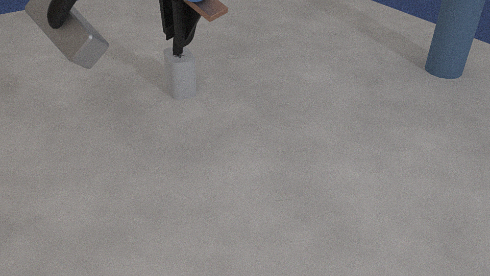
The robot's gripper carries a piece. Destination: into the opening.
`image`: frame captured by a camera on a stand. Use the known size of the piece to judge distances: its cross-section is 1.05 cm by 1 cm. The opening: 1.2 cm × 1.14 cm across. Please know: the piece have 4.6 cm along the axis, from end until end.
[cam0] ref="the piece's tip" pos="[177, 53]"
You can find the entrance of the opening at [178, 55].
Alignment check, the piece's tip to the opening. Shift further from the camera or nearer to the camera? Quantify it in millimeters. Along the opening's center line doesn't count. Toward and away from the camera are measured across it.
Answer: Unclear from this view: probably between 3.0 mm nearer and 8.0 mm further. I'd look again from closer, or from another side.
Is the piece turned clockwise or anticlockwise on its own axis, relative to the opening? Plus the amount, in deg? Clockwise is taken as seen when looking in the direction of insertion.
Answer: Hard to tell from this view: somewhere between 15° clockwise and 30° anticlockwise. A closer look or another angle would help.
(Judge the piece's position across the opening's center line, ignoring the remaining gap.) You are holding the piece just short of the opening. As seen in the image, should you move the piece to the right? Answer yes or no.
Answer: Yes
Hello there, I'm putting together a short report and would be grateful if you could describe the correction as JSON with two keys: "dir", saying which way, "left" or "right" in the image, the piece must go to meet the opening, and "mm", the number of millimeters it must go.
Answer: {"dir": "right", "mm": 1.7}
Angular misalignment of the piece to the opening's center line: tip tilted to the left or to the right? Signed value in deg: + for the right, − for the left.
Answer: -5
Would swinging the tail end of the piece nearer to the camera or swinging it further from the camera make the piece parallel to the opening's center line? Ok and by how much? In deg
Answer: 20° further
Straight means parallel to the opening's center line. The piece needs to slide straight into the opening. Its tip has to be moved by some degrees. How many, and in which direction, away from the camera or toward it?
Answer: 20 degrees, toward the camera.
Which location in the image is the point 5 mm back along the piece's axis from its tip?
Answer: [177, 49]
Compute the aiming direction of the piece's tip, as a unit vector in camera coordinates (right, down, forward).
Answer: [-0.16, 0.57, 0.80]
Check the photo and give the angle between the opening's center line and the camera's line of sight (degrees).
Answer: 65
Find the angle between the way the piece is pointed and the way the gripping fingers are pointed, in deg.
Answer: 0
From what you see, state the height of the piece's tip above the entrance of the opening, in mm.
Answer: 3.6
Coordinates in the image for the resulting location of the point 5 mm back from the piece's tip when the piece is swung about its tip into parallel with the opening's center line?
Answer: [176, 48]
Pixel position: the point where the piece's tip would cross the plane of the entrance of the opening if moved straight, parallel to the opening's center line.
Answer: [177, 56]
